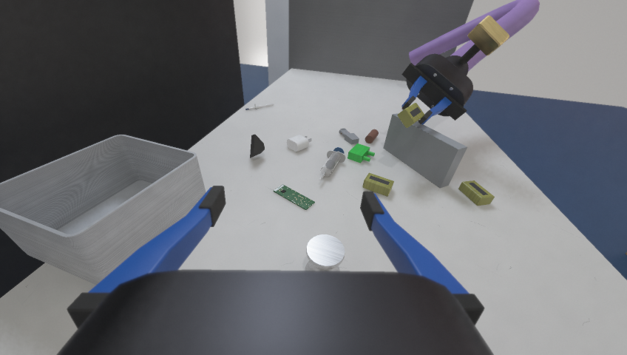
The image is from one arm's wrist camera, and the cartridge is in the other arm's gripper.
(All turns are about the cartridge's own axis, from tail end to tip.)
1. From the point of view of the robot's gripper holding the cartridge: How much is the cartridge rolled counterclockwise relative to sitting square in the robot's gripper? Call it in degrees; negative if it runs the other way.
10

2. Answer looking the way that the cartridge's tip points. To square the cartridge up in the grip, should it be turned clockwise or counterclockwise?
Clockwise
